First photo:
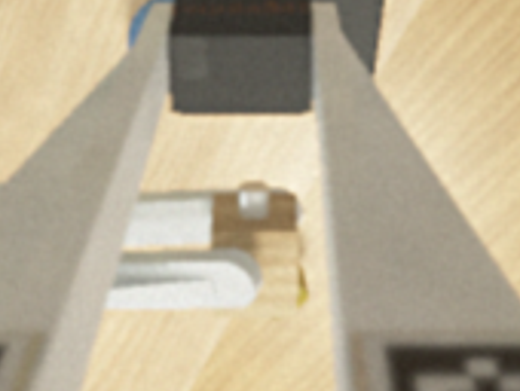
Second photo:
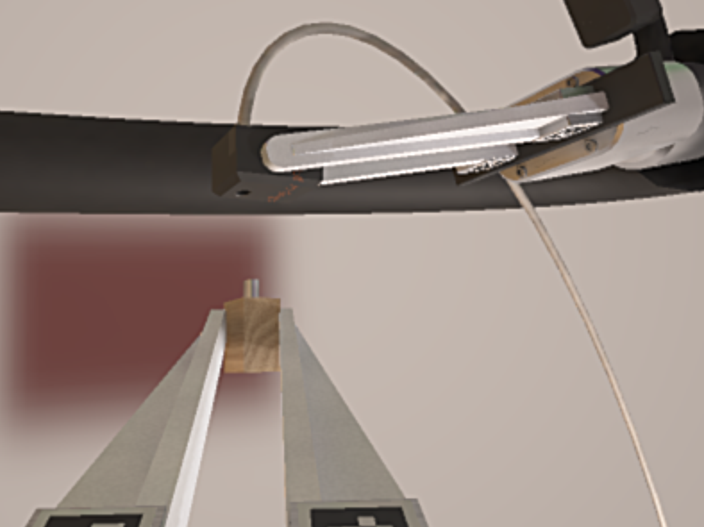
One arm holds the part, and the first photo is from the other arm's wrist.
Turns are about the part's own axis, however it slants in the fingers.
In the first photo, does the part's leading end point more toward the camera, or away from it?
toward
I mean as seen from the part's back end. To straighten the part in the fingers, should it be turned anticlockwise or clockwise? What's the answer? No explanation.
anticlockwise
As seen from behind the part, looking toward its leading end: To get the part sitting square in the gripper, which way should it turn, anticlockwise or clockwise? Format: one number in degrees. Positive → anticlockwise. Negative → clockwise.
24
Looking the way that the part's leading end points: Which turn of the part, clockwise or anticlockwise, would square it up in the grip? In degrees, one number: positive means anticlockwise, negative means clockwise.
24
